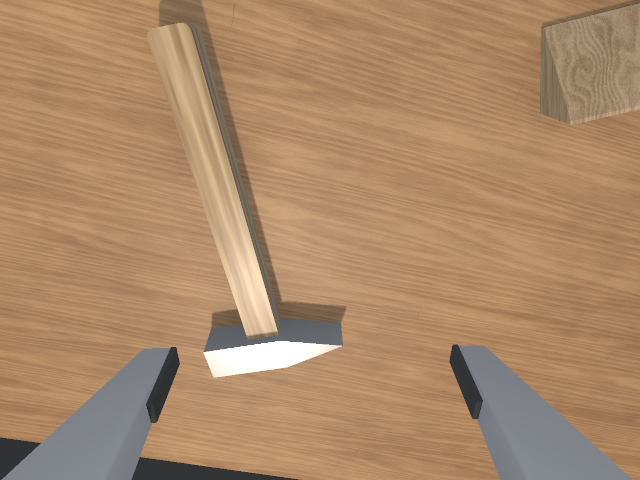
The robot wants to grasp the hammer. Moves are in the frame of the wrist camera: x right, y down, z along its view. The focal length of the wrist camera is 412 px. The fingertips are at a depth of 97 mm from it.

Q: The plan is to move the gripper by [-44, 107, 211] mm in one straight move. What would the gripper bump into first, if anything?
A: Nothing
